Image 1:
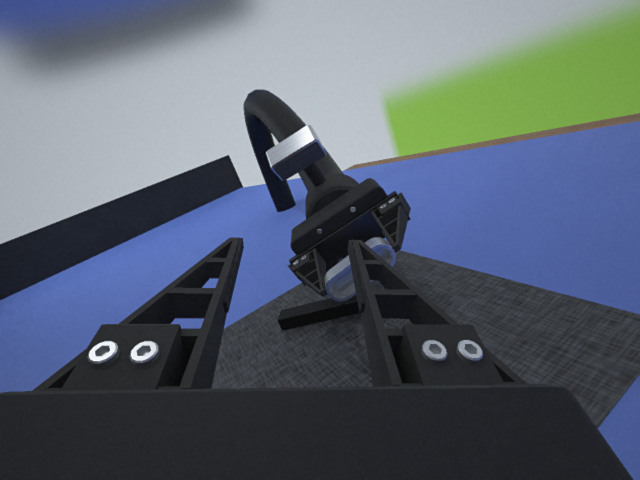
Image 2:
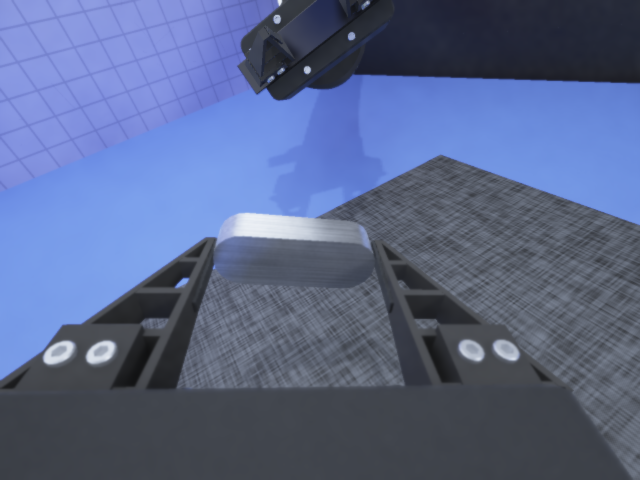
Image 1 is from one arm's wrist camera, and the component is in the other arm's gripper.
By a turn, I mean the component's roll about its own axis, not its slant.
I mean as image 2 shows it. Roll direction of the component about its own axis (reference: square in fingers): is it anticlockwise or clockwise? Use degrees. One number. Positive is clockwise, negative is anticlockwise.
5
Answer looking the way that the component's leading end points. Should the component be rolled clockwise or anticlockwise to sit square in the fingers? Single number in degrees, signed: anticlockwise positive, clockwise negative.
5
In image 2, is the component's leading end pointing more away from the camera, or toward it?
away
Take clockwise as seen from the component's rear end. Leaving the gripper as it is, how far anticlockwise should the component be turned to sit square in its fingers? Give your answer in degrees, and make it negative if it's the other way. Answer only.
5
